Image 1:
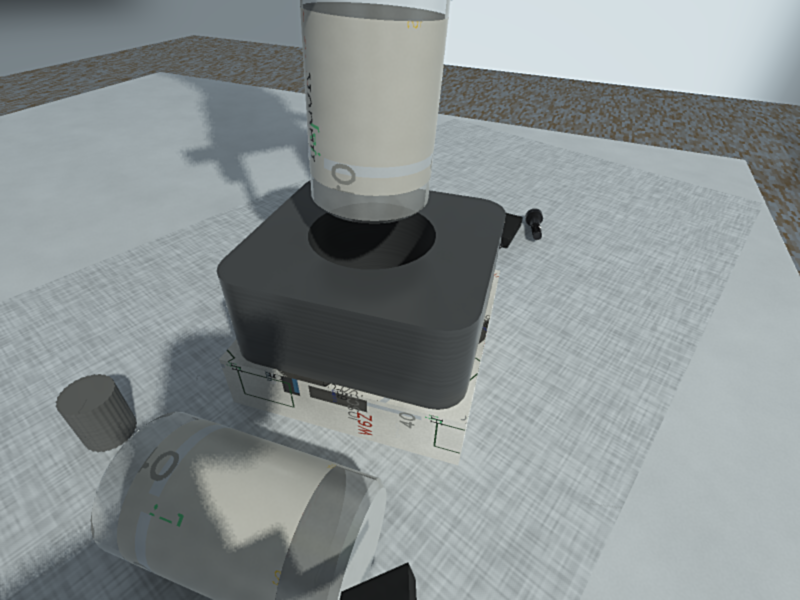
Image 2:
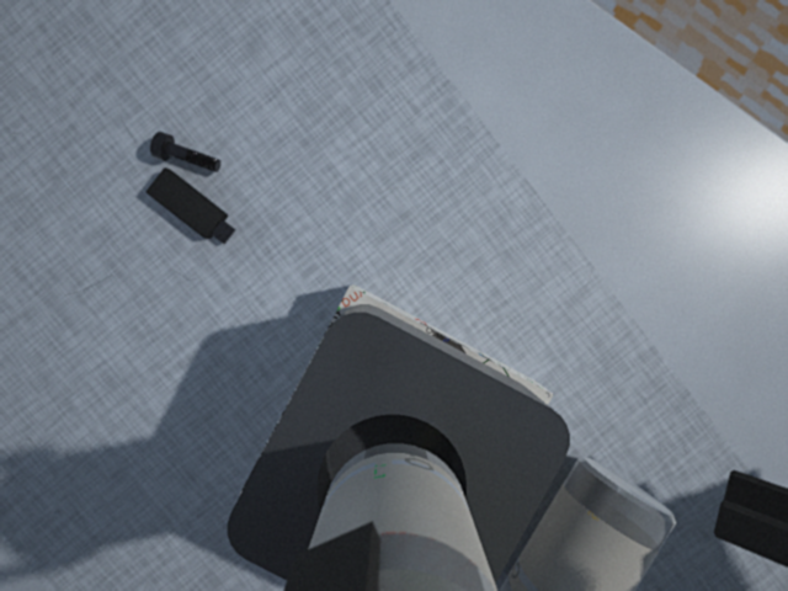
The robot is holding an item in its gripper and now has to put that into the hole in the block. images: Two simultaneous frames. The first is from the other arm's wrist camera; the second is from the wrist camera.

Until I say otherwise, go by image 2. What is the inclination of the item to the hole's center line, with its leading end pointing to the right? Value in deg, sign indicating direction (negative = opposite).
1
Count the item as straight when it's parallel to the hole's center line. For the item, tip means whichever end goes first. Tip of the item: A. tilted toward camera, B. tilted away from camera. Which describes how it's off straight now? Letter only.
B
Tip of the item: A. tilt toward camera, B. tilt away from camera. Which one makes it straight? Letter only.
A
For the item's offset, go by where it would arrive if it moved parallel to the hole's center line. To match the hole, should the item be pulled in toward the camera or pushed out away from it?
Pulled in
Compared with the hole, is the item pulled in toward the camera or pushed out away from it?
Pushed out
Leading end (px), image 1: (370, 198)
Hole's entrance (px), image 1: (372, 232)
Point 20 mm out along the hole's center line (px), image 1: (371, 183)
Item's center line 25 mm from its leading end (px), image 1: (372, 127)
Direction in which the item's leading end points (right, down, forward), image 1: [-0.07, 0.79, 0.61]
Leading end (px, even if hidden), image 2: (395, 511)
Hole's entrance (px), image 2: (392, 488)
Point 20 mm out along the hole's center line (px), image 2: (393, 518)
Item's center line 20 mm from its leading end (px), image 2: (395, 545)
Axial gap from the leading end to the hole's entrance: 14.7 mm
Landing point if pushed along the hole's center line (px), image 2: (394, 489)
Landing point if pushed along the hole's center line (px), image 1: (371, 233)
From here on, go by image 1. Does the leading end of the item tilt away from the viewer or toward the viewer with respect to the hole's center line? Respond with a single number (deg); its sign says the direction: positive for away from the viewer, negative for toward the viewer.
-1
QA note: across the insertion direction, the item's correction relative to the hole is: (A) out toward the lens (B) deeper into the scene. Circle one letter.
B
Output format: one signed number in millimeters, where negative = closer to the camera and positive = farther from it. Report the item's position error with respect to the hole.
-0.8
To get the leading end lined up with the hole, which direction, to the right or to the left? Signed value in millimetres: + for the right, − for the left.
0.5
